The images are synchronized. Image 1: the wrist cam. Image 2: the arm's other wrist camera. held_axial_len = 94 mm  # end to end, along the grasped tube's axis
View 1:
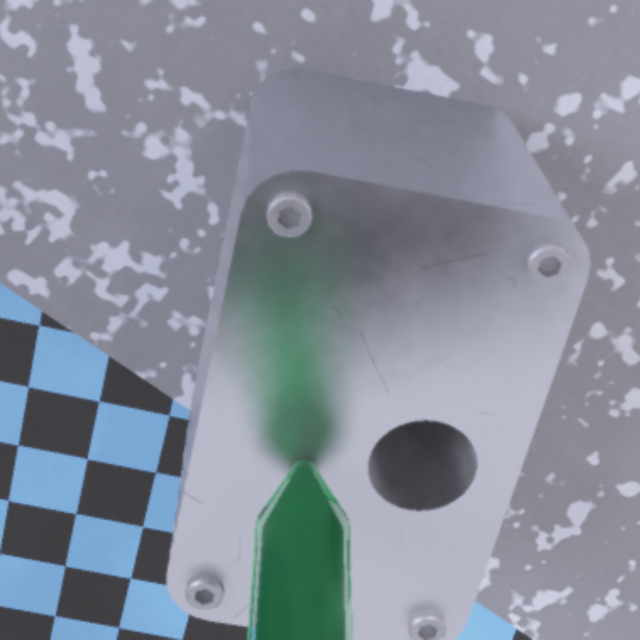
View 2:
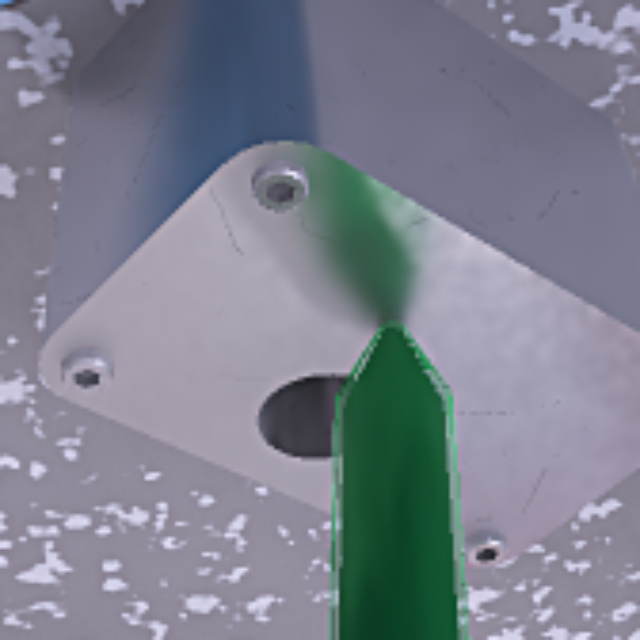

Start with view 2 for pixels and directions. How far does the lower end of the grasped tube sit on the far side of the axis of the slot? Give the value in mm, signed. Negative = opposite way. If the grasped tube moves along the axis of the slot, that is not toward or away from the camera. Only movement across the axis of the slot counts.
-13

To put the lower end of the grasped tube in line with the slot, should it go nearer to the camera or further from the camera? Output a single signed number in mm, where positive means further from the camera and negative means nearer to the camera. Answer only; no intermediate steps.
13

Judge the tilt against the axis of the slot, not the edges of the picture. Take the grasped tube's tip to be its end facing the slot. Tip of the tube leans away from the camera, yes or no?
Yes

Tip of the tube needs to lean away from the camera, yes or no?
No

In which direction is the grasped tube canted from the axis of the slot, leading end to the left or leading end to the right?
Right
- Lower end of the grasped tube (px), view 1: x=304, y=468
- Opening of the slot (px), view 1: x=422, y=466
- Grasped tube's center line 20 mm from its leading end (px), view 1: x=301, y=592
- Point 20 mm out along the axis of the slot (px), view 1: x=443, y=573
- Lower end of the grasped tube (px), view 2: x=392, y=331
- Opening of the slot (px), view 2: x=322, y=417
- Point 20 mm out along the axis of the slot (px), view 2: x=337, y=585
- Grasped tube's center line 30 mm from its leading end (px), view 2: x=397, y=578
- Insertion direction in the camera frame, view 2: [-0.11, -0.57, 0.81]
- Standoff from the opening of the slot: 0 mm
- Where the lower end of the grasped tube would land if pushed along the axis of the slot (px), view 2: x=392, y=328
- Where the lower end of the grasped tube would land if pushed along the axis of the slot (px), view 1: x=304, y=466
